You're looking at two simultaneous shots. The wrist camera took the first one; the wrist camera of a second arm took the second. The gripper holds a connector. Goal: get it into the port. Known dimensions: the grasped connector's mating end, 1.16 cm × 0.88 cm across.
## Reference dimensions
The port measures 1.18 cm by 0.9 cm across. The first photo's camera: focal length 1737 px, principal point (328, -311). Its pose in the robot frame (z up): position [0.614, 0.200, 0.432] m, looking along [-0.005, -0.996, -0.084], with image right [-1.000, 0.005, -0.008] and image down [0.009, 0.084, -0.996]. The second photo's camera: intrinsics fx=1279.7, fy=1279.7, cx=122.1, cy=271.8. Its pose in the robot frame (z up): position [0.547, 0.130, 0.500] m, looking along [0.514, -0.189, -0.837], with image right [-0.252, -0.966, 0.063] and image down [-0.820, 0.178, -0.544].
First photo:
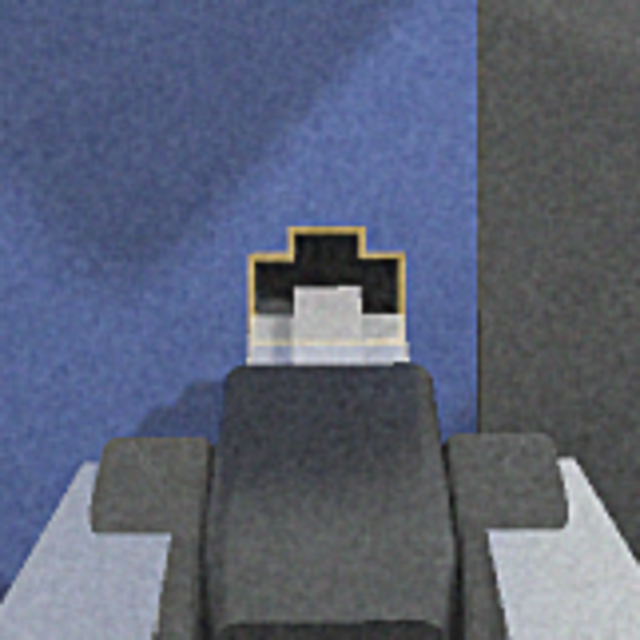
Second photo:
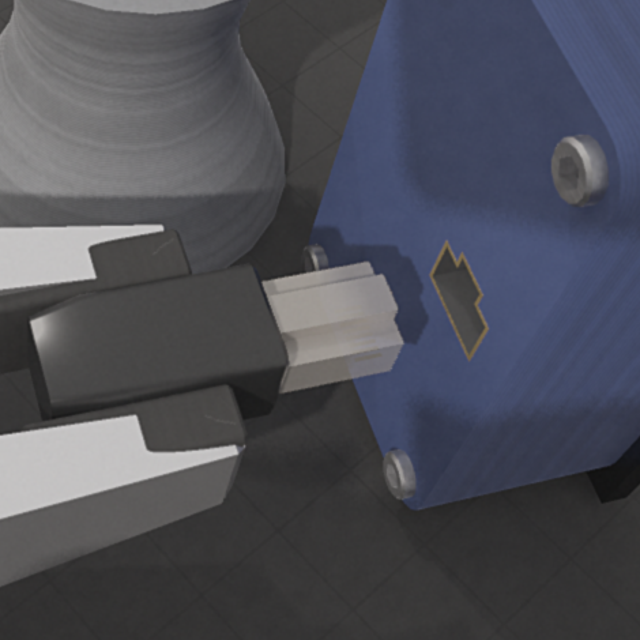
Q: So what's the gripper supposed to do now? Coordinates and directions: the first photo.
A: It's lined up and straight, so push it straight in.
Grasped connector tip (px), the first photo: (327, 355)
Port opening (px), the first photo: (327, 299)
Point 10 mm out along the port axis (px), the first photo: (327, 355)
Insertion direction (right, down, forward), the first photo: [-0.01, -0.08, 1.00]
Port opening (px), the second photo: (458, 300)
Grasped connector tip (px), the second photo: (381, 315)
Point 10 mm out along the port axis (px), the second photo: (381, 315)
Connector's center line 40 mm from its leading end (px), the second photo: (57, 379)
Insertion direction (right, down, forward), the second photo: [0.97, -0.18, 0.19]
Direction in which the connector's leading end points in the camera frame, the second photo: [0.97, -0.18, 0.19]
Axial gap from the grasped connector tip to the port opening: 10.1 mm
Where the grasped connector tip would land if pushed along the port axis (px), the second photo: (458, 300)
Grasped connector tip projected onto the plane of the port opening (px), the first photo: (327, 298)
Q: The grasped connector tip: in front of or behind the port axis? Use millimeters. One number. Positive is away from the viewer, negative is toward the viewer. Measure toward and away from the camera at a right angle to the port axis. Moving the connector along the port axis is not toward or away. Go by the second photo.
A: -0.1
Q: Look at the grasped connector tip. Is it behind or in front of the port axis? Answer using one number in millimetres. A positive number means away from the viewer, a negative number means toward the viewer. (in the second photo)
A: -0.1
